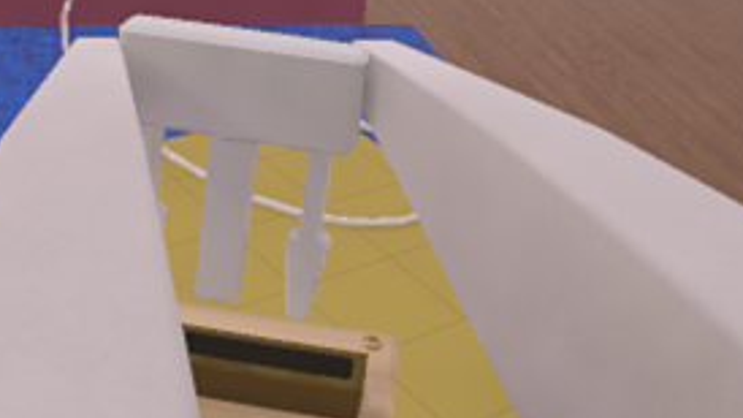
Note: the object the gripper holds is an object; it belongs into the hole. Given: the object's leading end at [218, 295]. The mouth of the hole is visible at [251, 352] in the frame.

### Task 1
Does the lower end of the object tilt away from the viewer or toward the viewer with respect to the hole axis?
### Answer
toward
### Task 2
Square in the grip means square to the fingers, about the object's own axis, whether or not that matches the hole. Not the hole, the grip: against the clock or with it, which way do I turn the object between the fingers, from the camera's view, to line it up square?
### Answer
against
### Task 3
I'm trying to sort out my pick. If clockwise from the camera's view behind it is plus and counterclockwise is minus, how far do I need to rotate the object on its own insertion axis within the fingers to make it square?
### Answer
-21°
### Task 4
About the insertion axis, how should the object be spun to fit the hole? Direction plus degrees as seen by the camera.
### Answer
CCW 3°
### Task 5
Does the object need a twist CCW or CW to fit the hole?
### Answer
It needs a 3° twist CCW.
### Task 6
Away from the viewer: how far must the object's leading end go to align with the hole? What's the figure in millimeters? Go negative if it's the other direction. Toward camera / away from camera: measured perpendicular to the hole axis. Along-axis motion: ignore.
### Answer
-1.1
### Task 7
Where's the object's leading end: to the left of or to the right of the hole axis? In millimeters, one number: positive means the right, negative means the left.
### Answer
-6.7
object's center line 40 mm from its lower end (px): [241, 71]
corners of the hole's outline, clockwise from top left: [155, 324], [355, 358], [351, 380], [146, 345]
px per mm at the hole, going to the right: 5.7
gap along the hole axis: 11.1 mm
